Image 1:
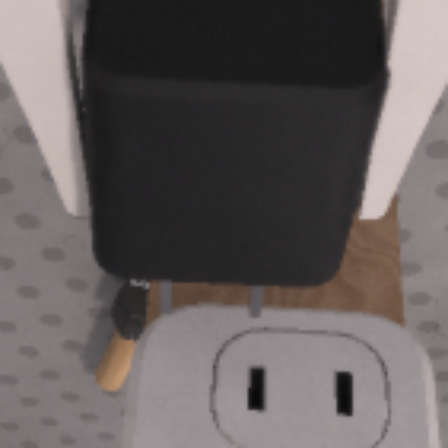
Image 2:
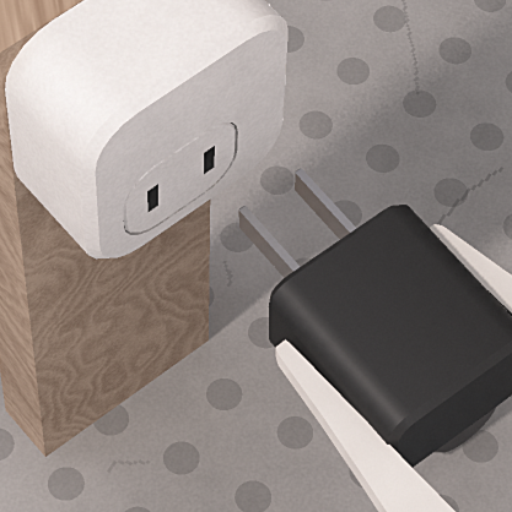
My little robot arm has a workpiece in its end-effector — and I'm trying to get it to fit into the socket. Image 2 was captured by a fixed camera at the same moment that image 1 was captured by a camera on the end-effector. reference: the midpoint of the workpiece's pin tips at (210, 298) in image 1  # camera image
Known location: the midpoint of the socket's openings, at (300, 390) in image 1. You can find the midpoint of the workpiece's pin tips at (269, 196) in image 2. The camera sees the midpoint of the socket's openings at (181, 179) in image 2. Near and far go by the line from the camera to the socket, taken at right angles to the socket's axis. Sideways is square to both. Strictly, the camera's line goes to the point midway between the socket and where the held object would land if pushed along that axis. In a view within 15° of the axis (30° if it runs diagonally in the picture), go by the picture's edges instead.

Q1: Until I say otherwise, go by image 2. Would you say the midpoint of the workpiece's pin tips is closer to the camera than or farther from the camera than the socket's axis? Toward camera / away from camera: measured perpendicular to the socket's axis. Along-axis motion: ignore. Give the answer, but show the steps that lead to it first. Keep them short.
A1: Image 2: leading end at (269, 196), socket at (181, 179)
Image 1: leading end at (210, 298), socket at (300, 390)
Let g be the gap along the axis, d the offset away from image 2's camera, and s the offset to the right in image 2
s ≈ 9.2 mm
In image 2 it looks 13.2 mm out along the axis: 0.91 g + 0.41 d = 13.2
In image 1 it looks 10.5 mm out along the axis: 0.48 g + 0.75 d - 0.45 s = 10.5
Solving: g = 8.0 mm, d = 14.4 mm
=> Farther

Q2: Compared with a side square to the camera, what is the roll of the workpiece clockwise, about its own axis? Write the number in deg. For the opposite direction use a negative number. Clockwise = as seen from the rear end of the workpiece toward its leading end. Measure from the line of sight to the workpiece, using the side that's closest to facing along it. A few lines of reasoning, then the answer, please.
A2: Across its leading end, its midline runs from (237, 217) to (300, 175)
Square to the camera, that would run from (239, 222) to (298, 170)
So it's rolled about 20° clockwise
=> 20

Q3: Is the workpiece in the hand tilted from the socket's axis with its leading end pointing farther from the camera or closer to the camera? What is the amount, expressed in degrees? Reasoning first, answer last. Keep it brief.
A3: Leading end at (269, 196)
50 mm back along its center line: (448, 394)
If it were straight, that would be at (455, 389)
The difference has a component of 1.2 px closer to the camera
At about 1.68 px/mm, that's 1.2 / 1.68 = 0.7 mm
Its rear end leans asin(0.7 / 50) = 1° that way, so its leading end points farther from the camera
=> Farther, 1°

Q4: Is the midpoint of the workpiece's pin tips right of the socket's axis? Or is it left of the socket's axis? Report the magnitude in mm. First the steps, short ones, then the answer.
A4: Leading end at (269, 196), socket at (181, 179)
Gap along the axis ≈ 8.0 mm
Pushed straight in, it lands at (240, 167)
Its miss has a component of 51.2 px right
Scale that way ≈ 5.59 px/mm
Offset = 51.2 / 5.59 = 9.2 mm
=> Right, 9.2 mm

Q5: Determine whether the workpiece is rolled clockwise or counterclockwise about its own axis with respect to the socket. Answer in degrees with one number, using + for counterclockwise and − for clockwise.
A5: 2

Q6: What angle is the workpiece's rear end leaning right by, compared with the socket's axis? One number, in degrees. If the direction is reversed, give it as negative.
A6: -2

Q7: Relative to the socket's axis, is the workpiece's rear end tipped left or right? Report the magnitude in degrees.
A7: Left, 2°
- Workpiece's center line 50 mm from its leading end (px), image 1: (234, 43)
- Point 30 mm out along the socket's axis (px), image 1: (321, 273)
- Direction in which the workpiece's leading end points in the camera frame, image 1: [-0.06, 0.59, 0.81]
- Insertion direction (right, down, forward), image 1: [-0.03, 0.59, 0.81]
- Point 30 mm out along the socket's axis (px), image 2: (291, 294)
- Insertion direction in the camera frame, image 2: [-0.64, -0.65, 0.41]
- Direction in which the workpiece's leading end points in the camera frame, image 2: [-0.61, -0.67, 0.42]
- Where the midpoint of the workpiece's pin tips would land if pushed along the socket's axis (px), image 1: (209, 327)

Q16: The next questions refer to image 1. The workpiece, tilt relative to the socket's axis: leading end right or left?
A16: Left

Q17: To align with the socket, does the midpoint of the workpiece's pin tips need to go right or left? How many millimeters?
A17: Right, 14.3 mm
